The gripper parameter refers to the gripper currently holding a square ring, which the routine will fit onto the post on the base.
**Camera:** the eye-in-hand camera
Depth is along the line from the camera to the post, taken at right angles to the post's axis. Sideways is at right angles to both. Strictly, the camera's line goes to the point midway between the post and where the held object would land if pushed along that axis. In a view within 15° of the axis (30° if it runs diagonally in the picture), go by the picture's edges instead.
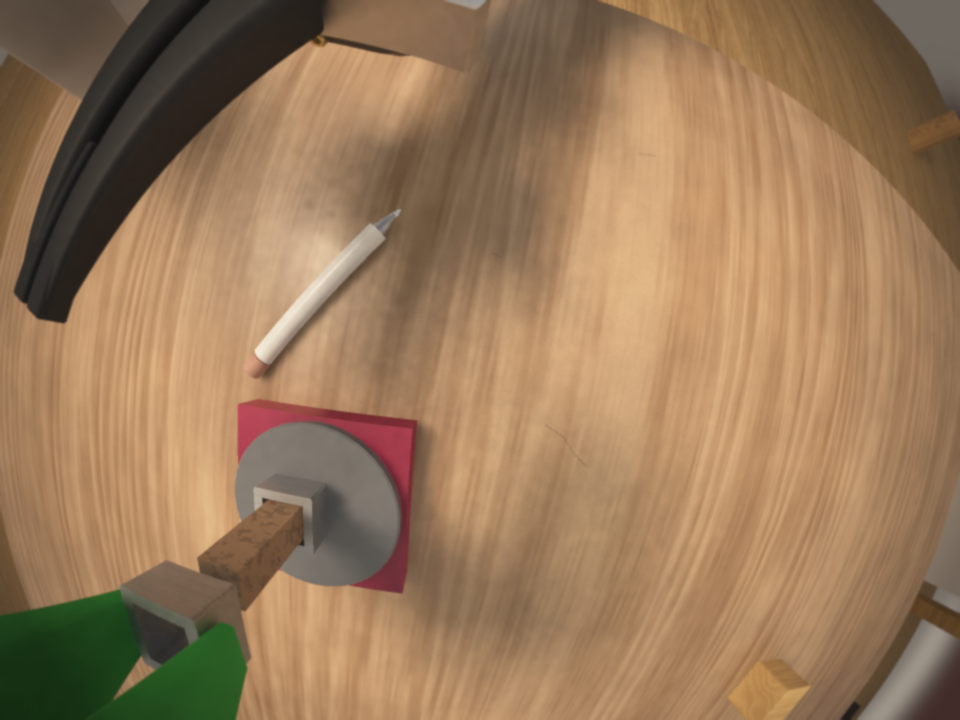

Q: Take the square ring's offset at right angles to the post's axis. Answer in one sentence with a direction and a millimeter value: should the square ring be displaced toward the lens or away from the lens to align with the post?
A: It should be displaced 1.9 mm toward the lens.

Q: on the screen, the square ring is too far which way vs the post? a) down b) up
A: a

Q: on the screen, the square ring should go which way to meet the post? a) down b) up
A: b

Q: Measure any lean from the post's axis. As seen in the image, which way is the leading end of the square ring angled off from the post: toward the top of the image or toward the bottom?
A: bottom

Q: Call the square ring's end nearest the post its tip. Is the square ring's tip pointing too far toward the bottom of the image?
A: Yes

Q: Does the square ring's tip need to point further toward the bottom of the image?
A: No

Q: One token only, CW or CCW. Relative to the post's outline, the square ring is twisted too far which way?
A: CCW
